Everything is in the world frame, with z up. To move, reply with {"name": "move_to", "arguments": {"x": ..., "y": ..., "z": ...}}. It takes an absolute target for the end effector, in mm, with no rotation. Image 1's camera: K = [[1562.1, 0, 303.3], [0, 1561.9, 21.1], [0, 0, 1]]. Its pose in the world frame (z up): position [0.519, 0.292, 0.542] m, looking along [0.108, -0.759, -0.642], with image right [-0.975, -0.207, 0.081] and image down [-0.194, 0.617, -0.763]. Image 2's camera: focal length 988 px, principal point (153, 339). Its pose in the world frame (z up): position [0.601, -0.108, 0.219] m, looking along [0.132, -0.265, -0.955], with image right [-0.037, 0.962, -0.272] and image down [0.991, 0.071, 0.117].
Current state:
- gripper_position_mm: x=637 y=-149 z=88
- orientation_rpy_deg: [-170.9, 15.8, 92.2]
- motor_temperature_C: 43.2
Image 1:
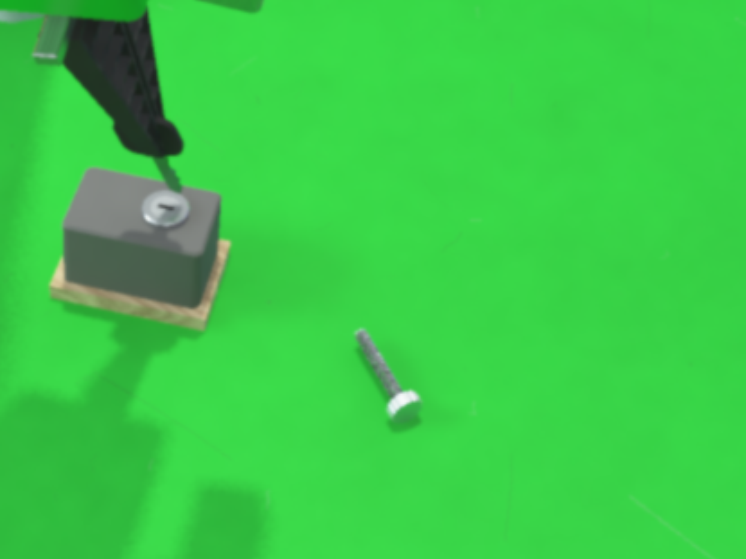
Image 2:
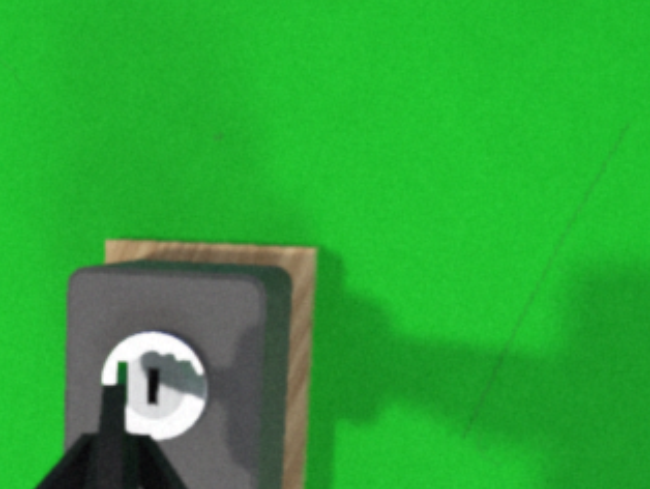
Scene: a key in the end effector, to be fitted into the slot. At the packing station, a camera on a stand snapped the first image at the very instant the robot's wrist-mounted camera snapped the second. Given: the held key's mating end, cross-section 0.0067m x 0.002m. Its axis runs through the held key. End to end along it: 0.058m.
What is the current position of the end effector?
x=637 y=-149 z=88
